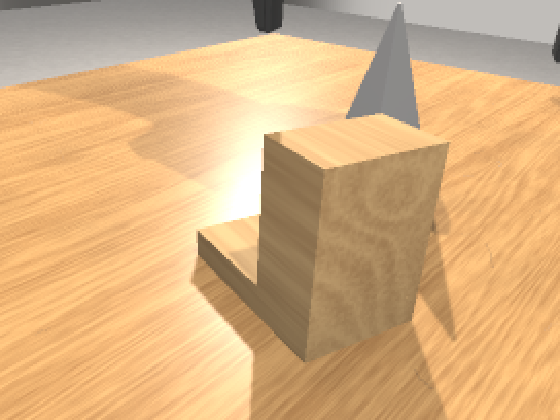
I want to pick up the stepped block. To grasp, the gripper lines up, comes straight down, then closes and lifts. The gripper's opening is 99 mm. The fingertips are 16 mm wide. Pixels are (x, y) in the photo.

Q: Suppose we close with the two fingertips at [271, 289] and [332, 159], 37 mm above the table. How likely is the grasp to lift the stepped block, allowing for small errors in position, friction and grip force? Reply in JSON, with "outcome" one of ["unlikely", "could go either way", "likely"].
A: {"outcome": "could go either way"}
